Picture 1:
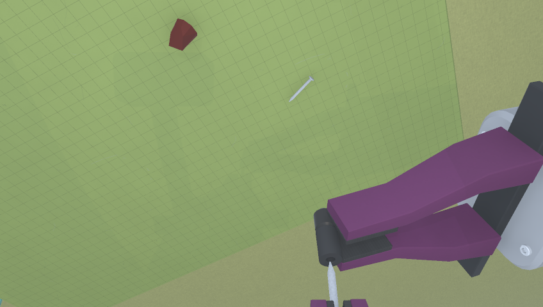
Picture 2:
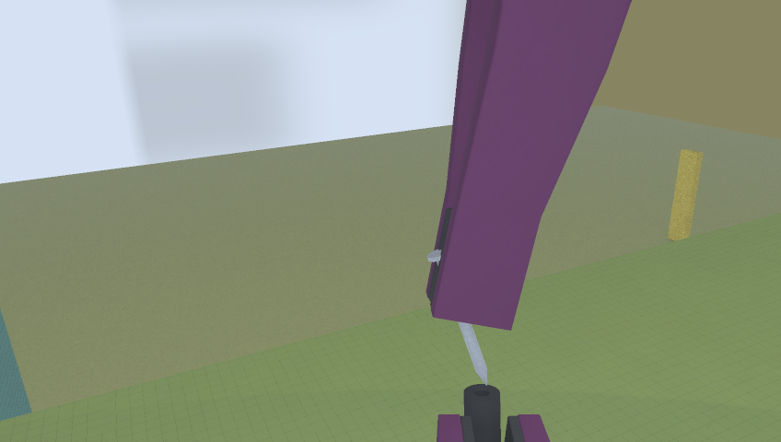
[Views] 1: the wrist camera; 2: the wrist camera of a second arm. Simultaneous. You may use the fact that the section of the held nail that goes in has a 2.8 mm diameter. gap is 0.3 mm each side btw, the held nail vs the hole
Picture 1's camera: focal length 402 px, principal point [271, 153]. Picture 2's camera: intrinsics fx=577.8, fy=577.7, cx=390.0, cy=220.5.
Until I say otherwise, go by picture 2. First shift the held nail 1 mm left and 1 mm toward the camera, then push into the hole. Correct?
No. Tilt the held nail's rear end 17° right and 3° away from the camera, pivoting on its tip. Then make that move, and guide it straight in.
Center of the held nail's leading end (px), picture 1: [330, 261]
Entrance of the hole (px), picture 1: [330, 260]
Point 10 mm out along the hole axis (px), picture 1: [334, 283]
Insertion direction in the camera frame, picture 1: [-0.02, -0.65, 0.76]
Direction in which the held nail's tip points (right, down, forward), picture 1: [-0.02, -0.84, 0.54]
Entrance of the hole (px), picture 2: [481, 392]
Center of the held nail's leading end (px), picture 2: [486, 385]
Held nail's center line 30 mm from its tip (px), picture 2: [447, 273]
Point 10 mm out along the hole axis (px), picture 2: [480, 354]
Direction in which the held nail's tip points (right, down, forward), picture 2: [0.34, 0.92, 0.19]
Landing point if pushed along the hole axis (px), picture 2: [486, 391]
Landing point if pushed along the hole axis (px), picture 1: [329, 258]
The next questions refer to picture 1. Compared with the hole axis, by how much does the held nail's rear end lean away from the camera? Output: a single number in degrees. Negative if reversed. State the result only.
17
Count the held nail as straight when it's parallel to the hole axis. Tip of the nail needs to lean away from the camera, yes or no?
Yes
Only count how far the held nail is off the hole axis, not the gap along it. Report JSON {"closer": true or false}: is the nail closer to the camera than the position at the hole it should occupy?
{"closer": true}
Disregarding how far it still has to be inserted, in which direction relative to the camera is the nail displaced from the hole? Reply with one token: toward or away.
toward
